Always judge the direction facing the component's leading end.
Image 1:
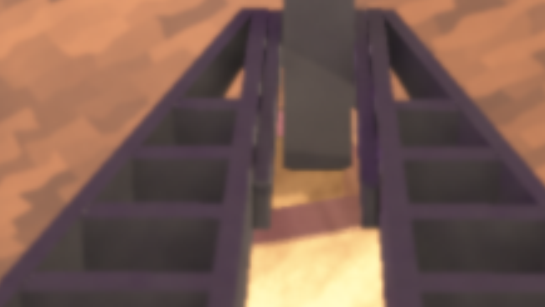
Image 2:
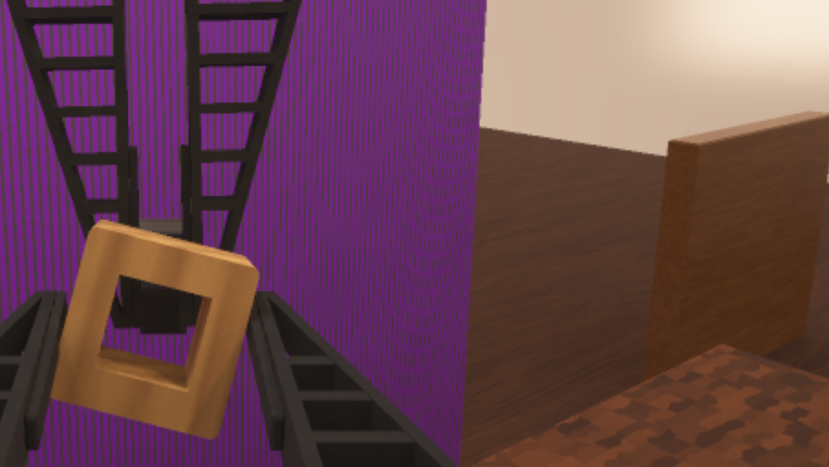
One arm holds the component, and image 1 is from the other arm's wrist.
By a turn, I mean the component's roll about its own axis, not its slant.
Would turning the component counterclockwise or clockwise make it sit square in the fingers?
Clockwise

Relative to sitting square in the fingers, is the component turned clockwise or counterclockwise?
Counterclockwise

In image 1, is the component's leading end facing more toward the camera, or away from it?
Toward
